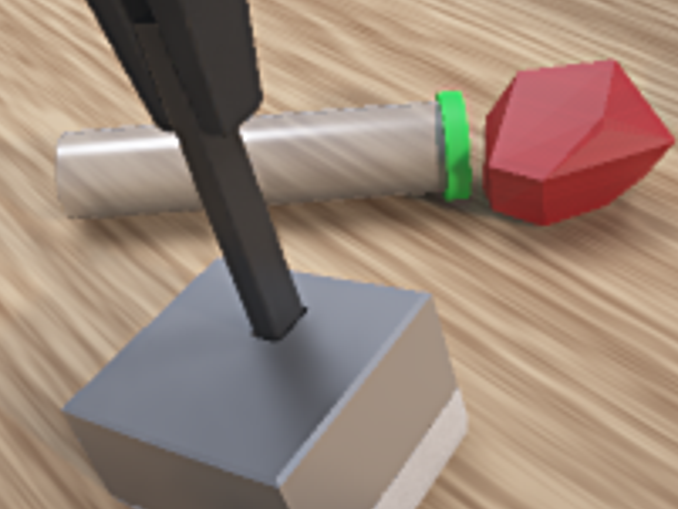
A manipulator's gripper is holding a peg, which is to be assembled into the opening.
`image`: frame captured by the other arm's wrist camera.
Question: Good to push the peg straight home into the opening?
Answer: Yes. It's lined up and straight, so slide it straight in.
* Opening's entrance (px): (279, 321)
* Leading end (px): (279, 320)
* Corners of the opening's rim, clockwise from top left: (279, 301), (311, 307), (279, 343), (247, 336)
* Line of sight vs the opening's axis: 55 deg
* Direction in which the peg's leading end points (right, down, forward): [0.24, 0.86, 0.46]
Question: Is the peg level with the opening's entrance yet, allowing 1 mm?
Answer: Yes
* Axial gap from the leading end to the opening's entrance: 0.2 mm
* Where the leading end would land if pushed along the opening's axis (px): (279, 321)
